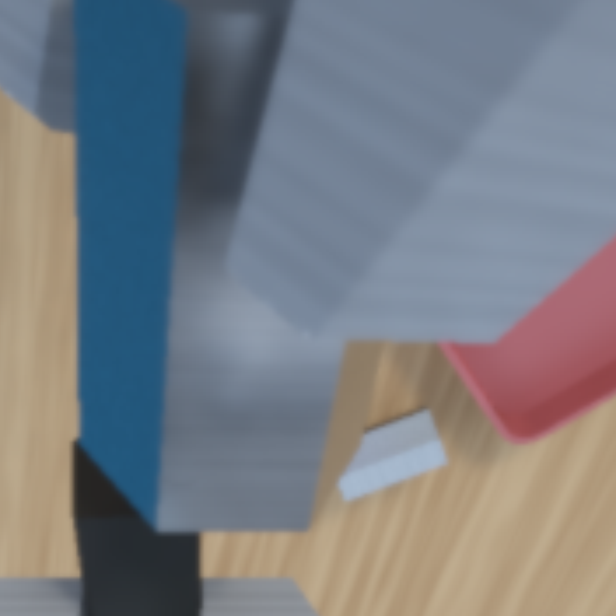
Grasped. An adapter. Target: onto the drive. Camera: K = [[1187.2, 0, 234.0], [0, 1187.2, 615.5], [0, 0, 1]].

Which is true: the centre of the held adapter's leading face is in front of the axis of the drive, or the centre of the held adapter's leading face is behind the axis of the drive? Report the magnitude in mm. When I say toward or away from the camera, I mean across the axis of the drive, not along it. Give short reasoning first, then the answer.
Leading end at (221, 447), drive at (134, 473)
Gap along the axis ≈ 4.5 mm
Pushed straight on, it lands at (222, 493)
Its miss has a component of 23.7 px toward the viewer
Scale that way ≈ 8.72 px/mm
Offset = 23.7 / 8.72 = 2.7 mm
=> In front, 2.7 mm

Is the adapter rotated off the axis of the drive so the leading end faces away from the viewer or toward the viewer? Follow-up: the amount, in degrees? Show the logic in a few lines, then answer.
If it were straight, the adapter would be seen about 51° from end-on
It's seen about 49° from end-on
Its rear end leans 51 - 49 = 2° toward the viewer, so its leading end points away from the viewer
=> Away, 2 degrees

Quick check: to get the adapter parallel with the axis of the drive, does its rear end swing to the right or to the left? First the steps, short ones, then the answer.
Leading end at (221, 447)
20 mm back along its center line: (249, 192)
If it were straight, that would be at (218, 187)
The difference has a component of 30.2 px to the right
At about 16.66 px/mm, that's 30.2 / 16.66 = 1.8 mm
Its rear end leans asin(1.8 / 20) = 5° that way, so its leading end points to the left
=> Left
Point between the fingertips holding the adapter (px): (211, 209)
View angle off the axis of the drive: 49 degrees
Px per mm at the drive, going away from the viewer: 8.6
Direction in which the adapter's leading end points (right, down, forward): [-0.09, 0.66, 0.75]
